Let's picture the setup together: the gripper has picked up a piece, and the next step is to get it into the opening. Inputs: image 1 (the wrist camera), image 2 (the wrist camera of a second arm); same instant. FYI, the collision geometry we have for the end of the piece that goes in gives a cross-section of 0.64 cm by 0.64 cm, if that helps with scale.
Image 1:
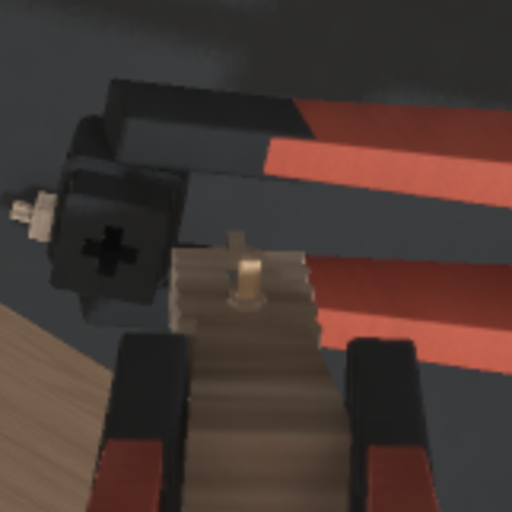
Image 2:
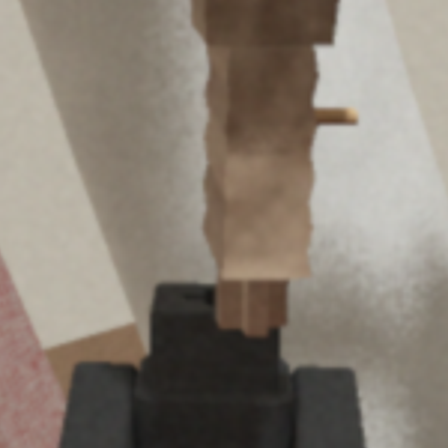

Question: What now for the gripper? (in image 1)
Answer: Swing the piece's rear end 5 degrees to the left, pivoting on its tip. Twist it 7 degrees clockwise, as seen from its rear end. Shift the piece 15 mm to the left and 3 mm away from the viewer. Then guide it straight in.
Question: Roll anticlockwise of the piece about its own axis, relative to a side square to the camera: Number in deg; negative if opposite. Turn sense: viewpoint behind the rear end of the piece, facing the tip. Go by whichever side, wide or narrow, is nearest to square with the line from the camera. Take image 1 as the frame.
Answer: -11
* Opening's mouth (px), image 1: (109, 251)
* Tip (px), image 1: (233, 253)
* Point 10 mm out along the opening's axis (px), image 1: (101, 288)
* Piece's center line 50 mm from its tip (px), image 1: (265, 494)
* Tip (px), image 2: (251, 324)
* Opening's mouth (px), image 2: (215, 297)
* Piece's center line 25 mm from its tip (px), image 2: (259, 58)
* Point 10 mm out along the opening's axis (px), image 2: (217, 201)
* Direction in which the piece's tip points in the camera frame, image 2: [-0.02, 0.97, 0.23]
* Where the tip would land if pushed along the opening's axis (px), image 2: (251, 336)
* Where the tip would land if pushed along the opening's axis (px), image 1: (233, 249)
